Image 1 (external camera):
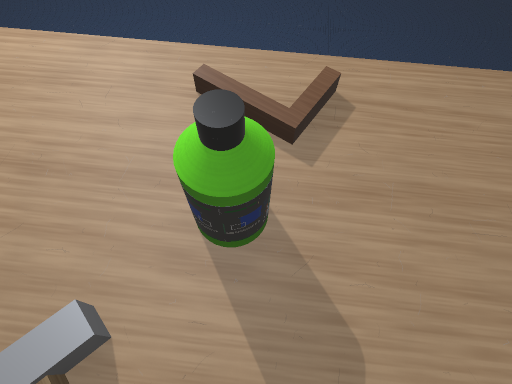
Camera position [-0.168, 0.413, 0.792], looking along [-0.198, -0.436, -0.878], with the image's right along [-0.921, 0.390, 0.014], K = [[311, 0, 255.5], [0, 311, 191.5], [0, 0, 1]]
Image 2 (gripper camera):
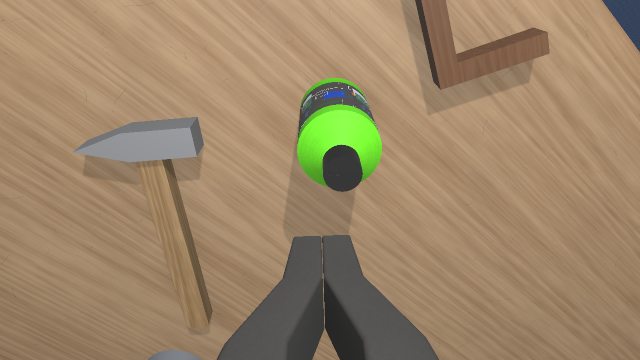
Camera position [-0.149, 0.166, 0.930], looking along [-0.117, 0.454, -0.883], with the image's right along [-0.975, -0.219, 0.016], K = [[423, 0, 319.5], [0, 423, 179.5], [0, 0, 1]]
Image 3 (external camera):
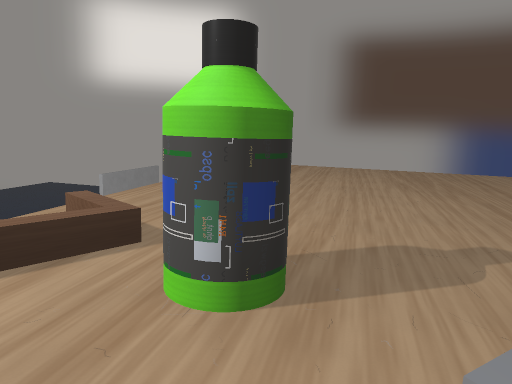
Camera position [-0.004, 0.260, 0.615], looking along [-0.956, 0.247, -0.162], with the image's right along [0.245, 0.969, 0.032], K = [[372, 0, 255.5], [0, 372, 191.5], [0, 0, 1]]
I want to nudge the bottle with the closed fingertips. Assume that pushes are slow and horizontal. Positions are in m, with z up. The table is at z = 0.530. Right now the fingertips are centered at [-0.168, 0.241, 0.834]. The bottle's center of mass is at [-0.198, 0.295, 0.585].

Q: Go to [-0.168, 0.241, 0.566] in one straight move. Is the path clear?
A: Yes.
